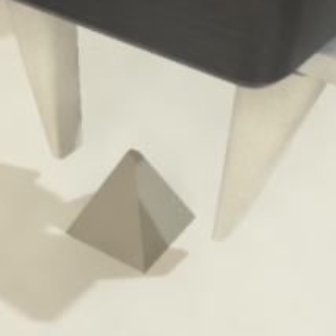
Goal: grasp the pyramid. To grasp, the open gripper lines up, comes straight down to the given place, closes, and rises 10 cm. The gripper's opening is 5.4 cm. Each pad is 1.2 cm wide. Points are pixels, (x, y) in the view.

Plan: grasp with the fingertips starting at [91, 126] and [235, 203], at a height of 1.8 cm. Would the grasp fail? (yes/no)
yes
